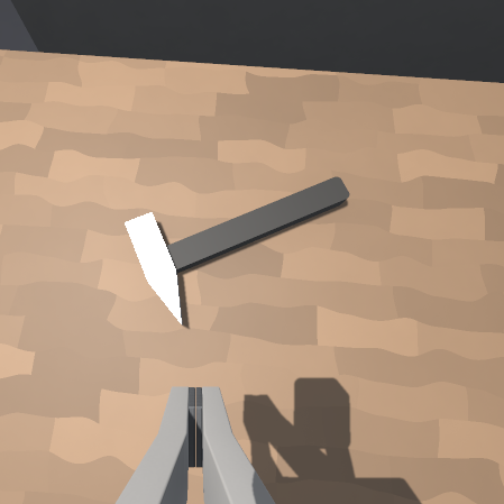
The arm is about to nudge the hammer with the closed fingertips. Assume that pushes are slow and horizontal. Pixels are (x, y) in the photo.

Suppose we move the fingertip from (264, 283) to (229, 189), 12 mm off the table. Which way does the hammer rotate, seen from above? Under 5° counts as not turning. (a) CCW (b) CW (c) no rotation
a
